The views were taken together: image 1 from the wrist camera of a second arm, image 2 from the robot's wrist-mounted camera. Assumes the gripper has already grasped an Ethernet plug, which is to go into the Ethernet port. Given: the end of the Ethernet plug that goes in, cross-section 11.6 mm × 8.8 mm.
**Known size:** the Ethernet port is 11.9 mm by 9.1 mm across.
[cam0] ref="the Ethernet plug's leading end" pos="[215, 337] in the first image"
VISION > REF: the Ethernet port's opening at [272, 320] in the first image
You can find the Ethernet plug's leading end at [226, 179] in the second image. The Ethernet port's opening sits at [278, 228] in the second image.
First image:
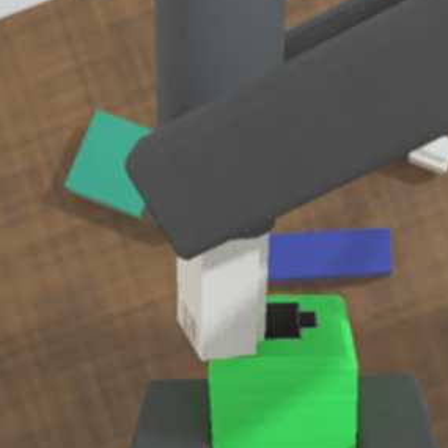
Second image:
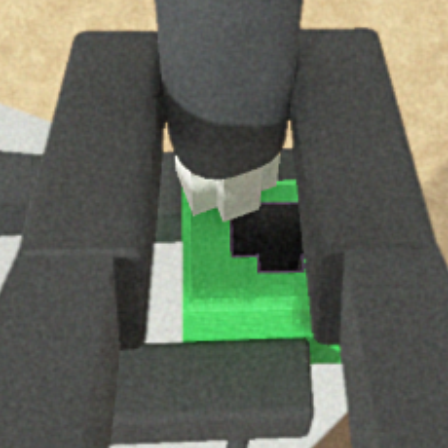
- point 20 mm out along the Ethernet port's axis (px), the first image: [268, 168]
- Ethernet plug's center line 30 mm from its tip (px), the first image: [218, 87]
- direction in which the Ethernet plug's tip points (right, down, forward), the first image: [-0.08, 0.88, 0.46]
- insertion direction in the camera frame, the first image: [-0.01, 0.90, 0.44]
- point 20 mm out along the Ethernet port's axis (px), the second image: [291, 154]
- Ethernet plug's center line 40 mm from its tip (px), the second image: [228, 18]
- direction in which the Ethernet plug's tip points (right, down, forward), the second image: [-0.04, 0.54, 0.84]
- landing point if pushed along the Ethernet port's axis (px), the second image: [226, 181]
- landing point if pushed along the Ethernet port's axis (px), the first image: [215, 341]
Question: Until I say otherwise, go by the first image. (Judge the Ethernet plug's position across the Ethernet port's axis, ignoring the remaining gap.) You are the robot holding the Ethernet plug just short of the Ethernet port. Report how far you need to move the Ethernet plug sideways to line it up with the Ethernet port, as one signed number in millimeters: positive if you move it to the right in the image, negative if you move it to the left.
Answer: +7.3 mm
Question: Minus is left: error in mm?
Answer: -7.3 mm
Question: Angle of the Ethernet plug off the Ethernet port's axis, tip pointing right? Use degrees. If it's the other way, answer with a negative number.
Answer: -4
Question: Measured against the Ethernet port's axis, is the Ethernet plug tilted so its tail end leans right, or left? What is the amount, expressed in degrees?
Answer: right, 4°
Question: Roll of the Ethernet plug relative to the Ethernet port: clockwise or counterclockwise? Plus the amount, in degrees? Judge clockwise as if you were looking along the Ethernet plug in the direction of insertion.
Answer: counterclockwise, 19°
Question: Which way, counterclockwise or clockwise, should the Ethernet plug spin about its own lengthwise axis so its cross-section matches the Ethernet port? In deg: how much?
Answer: clockwise, 19°
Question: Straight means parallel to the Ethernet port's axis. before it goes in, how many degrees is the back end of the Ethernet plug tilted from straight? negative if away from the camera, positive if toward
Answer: +2°
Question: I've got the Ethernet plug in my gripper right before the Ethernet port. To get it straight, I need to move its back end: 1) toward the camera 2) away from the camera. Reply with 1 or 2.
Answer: 2
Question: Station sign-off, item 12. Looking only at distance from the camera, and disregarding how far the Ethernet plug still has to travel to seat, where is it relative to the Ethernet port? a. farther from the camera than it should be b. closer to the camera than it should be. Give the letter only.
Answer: b
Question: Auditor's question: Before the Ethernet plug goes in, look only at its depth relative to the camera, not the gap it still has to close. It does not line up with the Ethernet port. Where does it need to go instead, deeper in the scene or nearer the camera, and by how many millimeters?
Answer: Deeper in the scene, 6.2 mm
